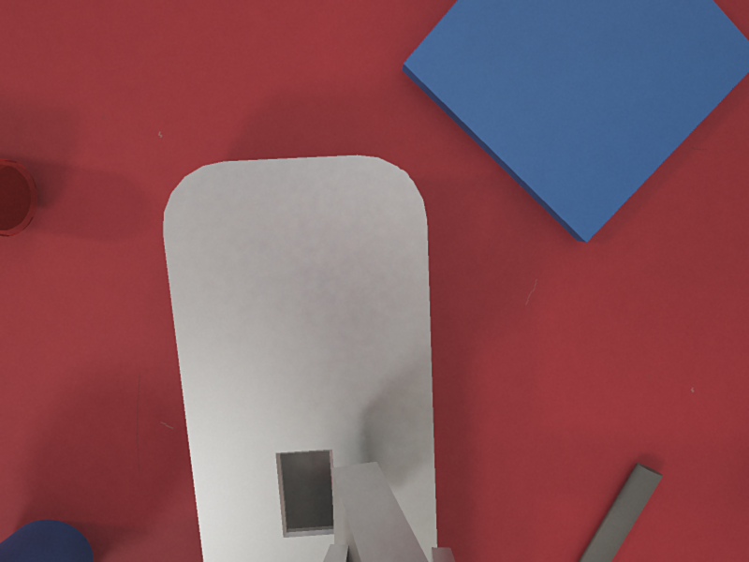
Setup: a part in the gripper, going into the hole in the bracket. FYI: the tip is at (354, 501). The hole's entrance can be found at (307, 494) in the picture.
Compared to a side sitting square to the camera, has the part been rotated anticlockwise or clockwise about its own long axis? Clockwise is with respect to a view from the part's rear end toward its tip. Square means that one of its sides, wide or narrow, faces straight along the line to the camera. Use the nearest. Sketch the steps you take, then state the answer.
Across its tip, its midline runs from (337, 504) to (370, 499)
Square to the camera, that would run from (338, 509) to (369, 495)
So it's rolled about 17° clockwise
So: Clockwise
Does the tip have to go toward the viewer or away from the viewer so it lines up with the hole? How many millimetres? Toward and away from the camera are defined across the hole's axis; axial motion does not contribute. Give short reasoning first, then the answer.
Tip at (354, 501), hole at (307, 494)
Gap along the axis ≈ 7.5 mm
Pushed straight in, it lands at (354, 481)
Its miss has a component of 15.6 px toward the viewer
Scale that way ≈ 4.03 px/mm
Offset = 15.6 / 4.03 = 3.9 mm
So: Away, 3.9 mm
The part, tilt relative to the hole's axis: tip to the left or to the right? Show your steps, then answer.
Tip at (354, 501)
10 mm back along its center line: (364, 531)
If it were straight, that would be at (354, 534)
The difference has a component of 10.3 px to the right
At about 5.23 px/mm, that's 10.3 / 5.23 = 2.0 mm
Its rear end leans asin(2.0 / 10) = 12° that way, so its tip points to the left
So: Left
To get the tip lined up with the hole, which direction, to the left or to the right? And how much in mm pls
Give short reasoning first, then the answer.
Tip at (354, 501), hole at (307, 494)
Gap along the axis ≈ 7.5 mm
Pushed straight in, it lands at (354, 481)
Its miss has a component of 45.8 px to the right
Scale that way ≈ 4.4 px/mm
Offset = 45.8 / 4.4 = 10.4 mm
So: Left, 10.4 mm
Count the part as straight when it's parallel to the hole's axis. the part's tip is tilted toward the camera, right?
no
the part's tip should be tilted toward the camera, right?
yes
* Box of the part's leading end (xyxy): [336, 465, 371, 538]
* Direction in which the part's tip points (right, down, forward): [-0.24, -0.11, 0.96]
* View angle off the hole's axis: 34°
